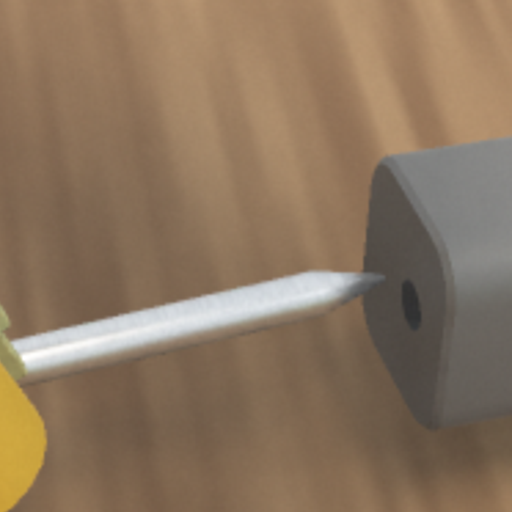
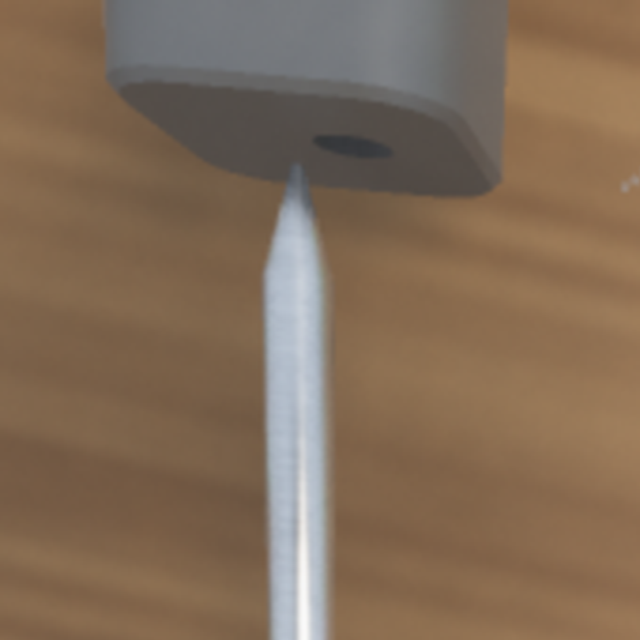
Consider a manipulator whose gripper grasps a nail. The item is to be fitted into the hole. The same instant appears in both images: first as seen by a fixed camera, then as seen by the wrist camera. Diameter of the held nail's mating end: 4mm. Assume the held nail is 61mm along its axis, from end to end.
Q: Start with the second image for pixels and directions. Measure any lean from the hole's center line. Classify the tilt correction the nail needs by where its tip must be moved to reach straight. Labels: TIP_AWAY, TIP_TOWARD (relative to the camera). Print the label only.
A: TIP_AWAY
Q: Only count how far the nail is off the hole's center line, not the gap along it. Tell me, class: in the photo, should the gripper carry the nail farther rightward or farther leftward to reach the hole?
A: It should carry it farther rightward.
